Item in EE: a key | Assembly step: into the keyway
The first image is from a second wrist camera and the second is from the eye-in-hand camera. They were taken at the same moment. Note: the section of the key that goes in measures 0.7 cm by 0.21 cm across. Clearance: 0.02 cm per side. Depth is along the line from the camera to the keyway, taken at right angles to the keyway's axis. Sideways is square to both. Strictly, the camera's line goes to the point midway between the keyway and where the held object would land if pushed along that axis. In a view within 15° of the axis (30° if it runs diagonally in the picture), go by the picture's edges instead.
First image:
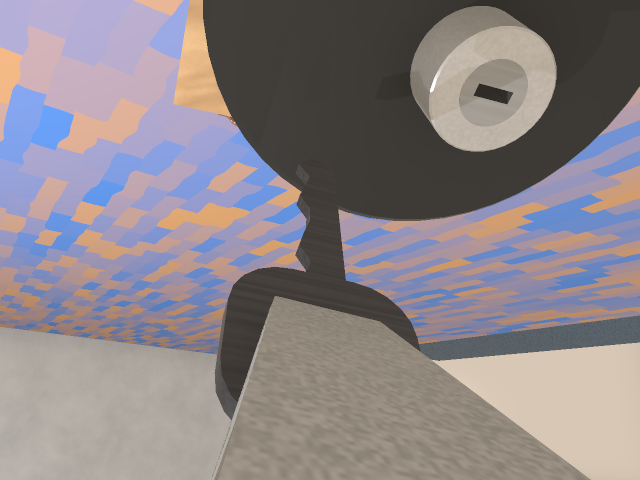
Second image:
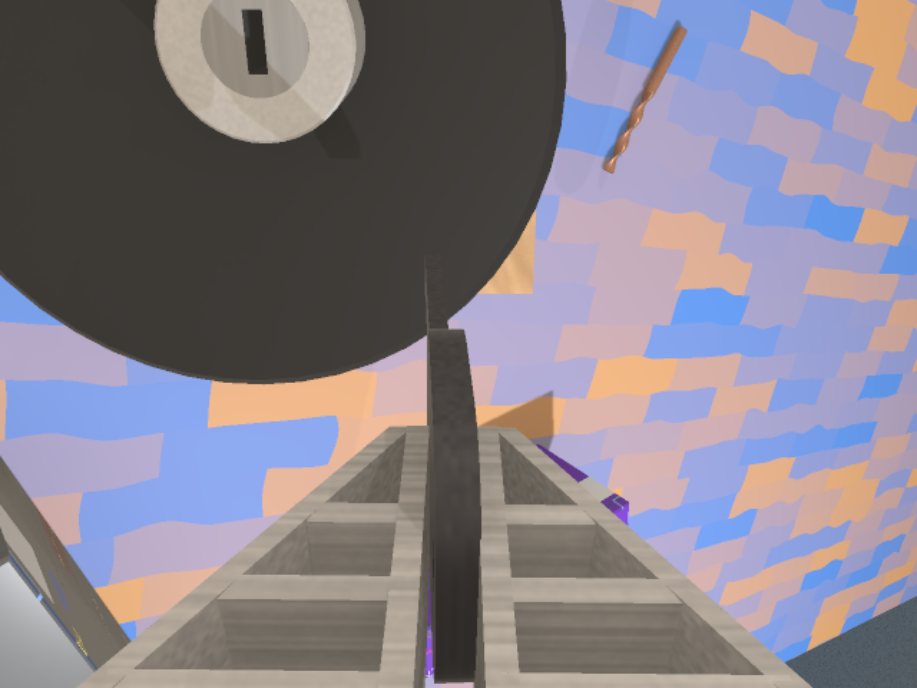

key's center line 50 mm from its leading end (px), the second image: (451, 532)
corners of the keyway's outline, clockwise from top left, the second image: (241, 9), (261, 9), (268, 74), (248, 74)
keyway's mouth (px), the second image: (255, 42)
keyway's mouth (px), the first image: (493, 94)
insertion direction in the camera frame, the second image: [-0.02, -0.42, 0.91]
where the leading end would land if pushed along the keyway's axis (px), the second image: (432, 266)
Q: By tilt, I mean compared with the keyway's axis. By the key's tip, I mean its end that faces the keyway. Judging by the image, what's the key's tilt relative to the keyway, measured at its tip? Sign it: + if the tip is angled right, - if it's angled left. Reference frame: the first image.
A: 5.4°
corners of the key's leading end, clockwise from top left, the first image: (310, 159), (321, 162), (317, 171), (307, 168)
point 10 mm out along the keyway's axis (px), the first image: (516, 117)
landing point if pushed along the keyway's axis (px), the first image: (313, 161)
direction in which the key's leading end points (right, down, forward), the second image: [-0.06, -0.51, 0.86]
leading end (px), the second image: (432, 269)
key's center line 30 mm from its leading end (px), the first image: (319, 269)
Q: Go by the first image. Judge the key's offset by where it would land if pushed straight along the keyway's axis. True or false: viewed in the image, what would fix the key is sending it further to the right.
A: True
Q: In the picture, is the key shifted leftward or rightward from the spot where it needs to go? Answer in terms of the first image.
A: It's shifted leftward.
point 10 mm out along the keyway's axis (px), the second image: (235, 49)
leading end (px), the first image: (314, 165)
